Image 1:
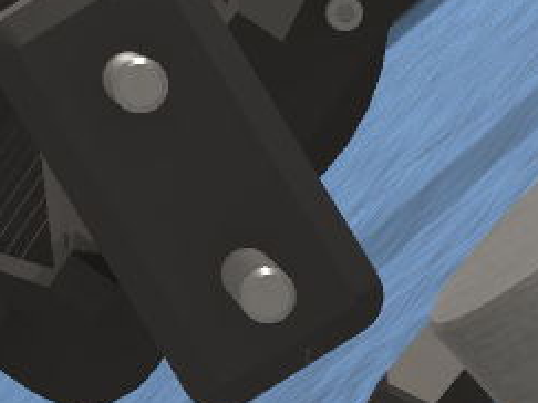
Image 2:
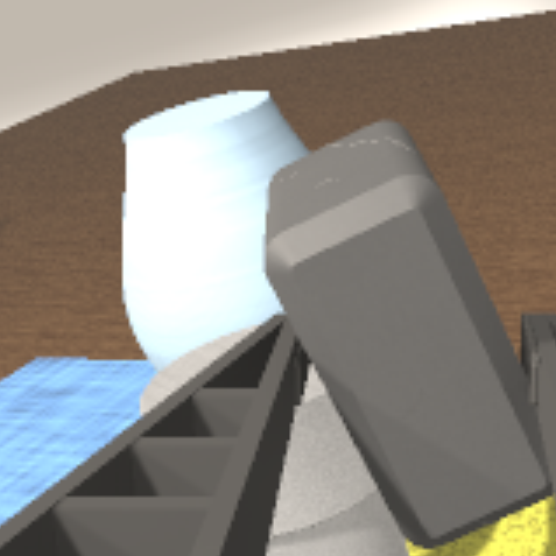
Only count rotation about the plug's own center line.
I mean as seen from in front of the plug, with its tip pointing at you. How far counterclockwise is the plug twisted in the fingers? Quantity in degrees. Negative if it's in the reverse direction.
-25
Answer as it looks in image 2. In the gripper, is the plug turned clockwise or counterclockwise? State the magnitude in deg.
counterclockwise, 25°
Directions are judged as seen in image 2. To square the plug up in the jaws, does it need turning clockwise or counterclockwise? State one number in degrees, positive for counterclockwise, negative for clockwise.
-25
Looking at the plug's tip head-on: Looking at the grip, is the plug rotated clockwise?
yes
